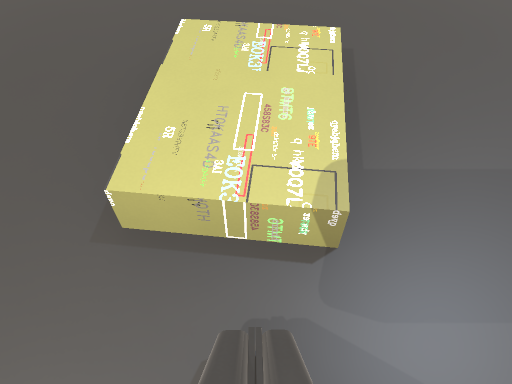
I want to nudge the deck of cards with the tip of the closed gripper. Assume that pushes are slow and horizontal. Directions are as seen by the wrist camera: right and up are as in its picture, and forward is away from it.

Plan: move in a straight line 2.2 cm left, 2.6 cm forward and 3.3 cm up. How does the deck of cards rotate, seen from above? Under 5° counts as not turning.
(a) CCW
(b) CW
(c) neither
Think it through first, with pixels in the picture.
The push goes from [255, 350] to [177, 195].
In the picture, it goes mostly up.
The center of mass is at [246, 113]. Projected to the push's height, it's at [246, 121].
The push's line passes left of the center of mass.
Pushing up, left of the center of mass, turns it clockwise.
Answer: b

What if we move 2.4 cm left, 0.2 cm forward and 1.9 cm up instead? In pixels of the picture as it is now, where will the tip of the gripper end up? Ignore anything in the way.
[144, 261]

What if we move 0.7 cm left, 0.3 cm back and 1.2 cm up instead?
[221, 297]
